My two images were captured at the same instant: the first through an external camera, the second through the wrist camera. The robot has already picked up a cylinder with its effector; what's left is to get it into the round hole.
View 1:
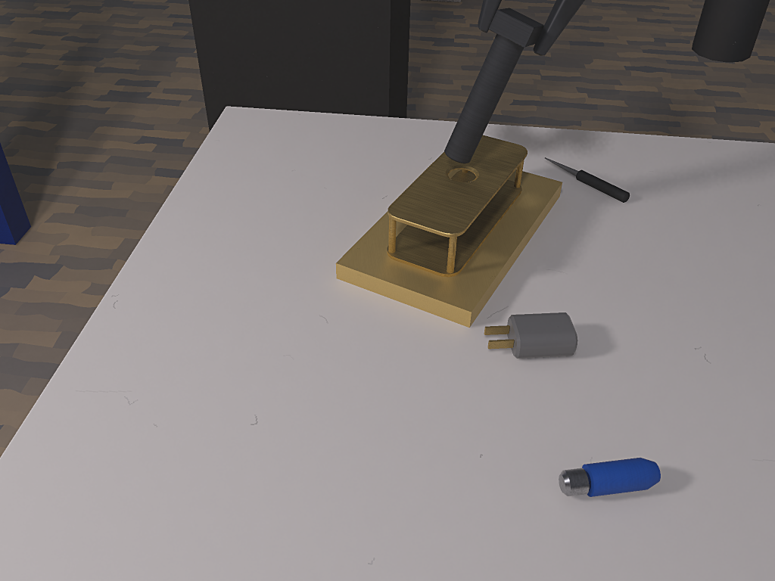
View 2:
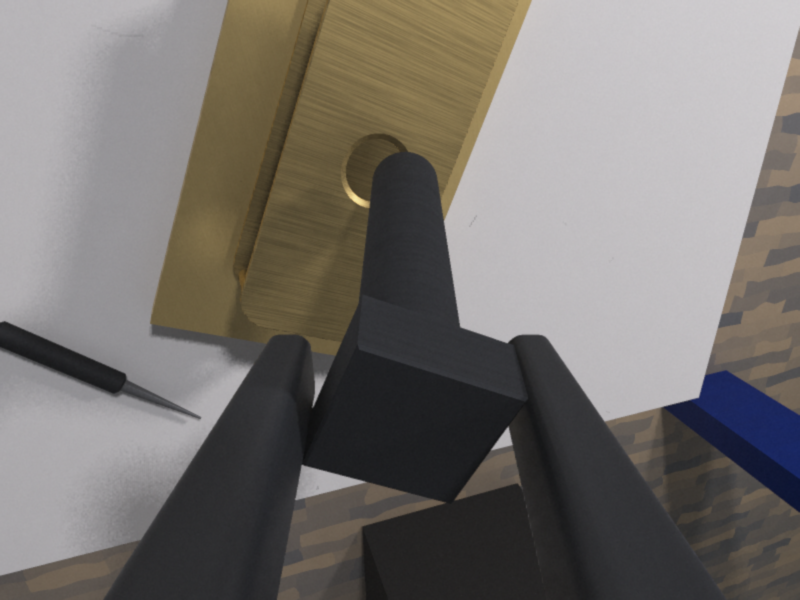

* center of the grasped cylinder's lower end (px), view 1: (456, 157)
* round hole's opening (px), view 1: (462, 173)
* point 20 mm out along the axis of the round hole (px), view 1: (464, 149)
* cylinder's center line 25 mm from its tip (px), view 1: (470, 126)
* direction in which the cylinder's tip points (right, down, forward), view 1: [-0.35, 0.78, 0.52]
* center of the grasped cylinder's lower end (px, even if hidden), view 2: (404, 182)
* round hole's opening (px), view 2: (377, 172)
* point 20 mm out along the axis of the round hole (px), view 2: (396, 185)
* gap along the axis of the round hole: 13 mm
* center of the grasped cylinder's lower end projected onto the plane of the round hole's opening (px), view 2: (392, 174)
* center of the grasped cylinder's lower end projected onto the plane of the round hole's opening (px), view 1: (455, 172)

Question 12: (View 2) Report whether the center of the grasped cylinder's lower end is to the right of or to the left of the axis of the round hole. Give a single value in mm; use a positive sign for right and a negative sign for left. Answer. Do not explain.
5

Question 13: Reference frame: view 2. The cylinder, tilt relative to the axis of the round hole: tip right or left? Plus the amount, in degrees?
right, 19°

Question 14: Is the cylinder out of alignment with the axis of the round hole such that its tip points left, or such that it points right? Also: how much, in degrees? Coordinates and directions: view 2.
right, 19°

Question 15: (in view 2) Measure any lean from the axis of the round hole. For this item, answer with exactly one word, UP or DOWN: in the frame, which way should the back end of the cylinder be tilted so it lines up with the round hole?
UP

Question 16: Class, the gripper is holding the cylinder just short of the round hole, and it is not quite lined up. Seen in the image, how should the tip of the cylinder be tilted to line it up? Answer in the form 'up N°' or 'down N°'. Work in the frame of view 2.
down 8°

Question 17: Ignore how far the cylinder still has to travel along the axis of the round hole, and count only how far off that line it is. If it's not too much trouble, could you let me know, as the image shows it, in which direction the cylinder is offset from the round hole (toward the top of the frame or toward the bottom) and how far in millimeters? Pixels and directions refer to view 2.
Toward the bottom of the frame, 1 mm
